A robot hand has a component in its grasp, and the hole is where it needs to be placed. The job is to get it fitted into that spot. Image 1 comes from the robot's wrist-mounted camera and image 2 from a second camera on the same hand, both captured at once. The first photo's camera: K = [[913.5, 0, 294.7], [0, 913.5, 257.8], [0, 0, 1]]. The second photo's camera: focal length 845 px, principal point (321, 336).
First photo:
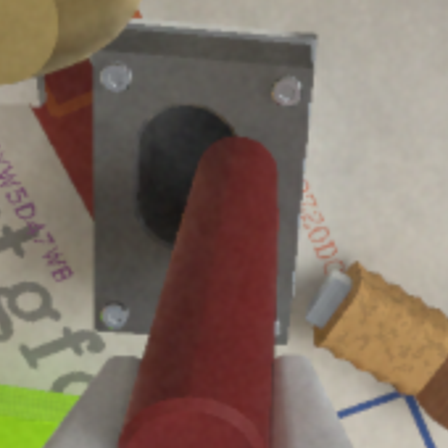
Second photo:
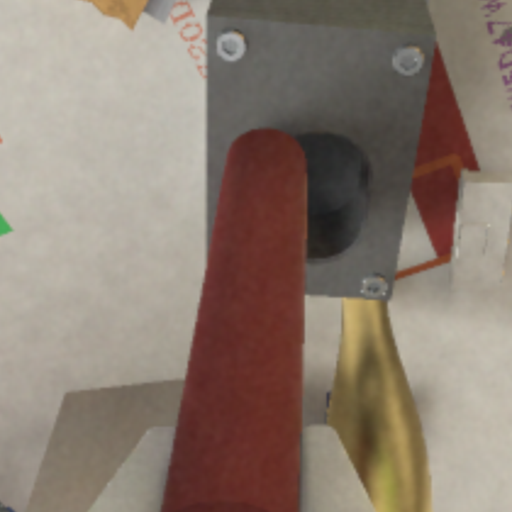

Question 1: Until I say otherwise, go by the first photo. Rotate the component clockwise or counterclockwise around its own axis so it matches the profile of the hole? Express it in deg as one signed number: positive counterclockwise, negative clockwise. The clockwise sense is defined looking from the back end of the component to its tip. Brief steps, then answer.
Across its tip, its midline runs from (204, 197) to (273, 197)
Matched to the hole, that would run from (204, 195) to (273, 200)
So it's rolled about 5° counterclockwise
=> -5

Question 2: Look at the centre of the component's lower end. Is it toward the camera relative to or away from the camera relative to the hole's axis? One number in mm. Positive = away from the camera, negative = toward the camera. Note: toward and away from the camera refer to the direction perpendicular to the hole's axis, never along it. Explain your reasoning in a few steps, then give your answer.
The first photo: tip at (238, 197), hole at (186, 179)
The second photo: tip at (267, 185), hole at (318, 201)
Let g be the gap along the axis, d the offset away from the first photo's camera, and s the offset to the right in the first photo
s ≈ 13.0 mm
In the first photo it looks 0.2 mm out along the axis: 0.34 g + 0.94 d - 0.08 s = 0.2
In the second photo it looks -3.7 mm out along the axis: 0.5 g - 0.84 d - 0.22 s = -3.7
Solving: g = 0.3 mm, d = 1.2 mm
=> +1.2

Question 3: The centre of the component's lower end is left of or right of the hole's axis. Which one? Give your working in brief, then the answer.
Tip at (238, 197), hole at (186, 179)
Gap along the axis ≈ 0.2 mm
Pushed straight in, it lands at (238, 197)
Its miss has a component of 54.8 px right
Scale that way ≈ 4.23 px/mm
Offset = 54.8 / 4.23 = 13.0 mm
=> right
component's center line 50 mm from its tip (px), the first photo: (225, 290)
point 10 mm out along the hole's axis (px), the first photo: (182, 194)
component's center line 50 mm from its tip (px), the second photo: (255, 310)
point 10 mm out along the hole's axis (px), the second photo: (318, 222)
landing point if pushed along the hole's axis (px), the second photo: (267, 185)

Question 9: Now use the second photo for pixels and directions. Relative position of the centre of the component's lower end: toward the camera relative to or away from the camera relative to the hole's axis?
toward

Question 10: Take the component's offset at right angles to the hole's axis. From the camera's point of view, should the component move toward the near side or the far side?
Toward the far side.
